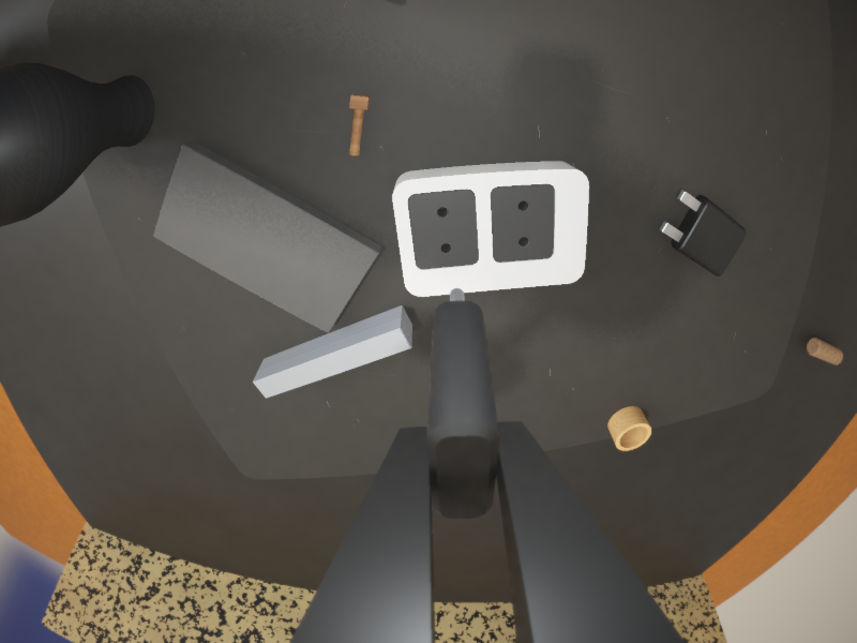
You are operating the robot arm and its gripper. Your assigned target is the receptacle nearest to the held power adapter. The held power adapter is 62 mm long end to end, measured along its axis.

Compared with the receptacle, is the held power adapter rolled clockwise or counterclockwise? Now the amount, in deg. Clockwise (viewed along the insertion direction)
clockwise, 3°
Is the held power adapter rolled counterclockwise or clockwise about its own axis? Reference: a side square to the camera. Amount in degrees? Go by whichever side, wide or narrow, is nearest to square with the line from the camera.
clockwise, 1°
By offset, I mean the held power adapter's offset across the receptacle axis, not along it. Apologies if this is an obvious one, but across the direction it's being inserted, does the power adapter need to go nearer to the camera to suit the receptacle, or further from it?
nearer
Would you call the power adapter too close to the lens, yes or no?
No
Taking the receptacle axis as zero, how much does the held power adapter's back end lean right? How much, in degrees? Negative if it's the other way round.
-3
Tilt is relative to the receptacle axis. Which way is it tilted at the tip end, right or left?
right
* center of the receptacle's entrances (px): [444, 230]
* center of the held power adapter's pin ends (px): [457, 319]
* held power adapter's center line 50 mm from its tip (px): [462, 438]
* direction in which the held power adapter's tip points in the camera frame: [0.04, -0.53, 0.84]
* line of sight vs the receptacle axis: 20°
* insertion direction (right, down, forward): [-0.01, -0.53, 0.85]
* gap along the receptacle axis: 80.2 mm
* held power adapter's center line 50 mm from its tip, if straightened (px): [472, 438]
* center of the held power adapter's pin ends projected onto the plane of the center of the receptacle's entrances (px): [445, 233]
